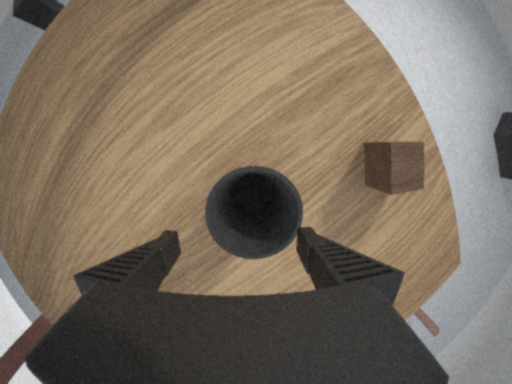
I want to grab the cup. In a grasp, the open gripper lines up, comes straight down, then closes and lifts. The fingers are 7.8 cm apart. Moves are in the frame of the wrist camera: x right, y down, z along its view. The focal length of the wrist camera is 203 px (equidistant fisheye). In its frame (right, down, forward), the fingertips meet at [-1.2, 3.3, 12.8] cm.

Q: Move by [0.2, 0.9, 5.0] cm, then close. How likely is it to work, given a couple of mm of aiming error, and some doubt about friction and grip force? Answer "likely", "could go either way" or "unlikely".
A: unlikely

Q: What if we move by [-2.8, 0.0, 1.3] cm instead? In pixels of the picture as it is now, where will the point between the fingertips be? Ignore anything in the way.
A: [199, 237]

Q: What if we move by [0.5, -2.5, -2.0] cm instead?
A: [242, 206]
